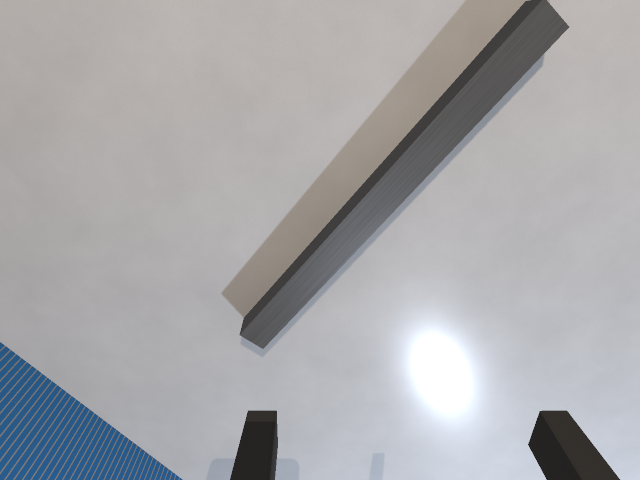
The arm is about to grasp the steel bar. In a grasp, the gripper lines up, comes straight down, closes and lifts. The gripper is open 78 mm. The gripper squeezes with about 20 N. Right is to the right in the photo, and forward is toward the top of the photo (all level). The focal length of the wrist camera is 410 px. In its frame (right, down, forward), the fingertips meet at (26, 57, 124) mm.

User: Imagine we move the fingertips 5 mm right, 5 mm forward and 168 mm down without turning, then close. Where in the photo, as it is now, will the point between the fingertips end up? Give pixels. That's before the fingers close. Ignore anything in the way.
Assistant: (363, 208)

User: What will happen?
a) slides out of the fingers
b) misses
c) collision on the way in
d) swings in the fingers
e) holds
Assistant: d
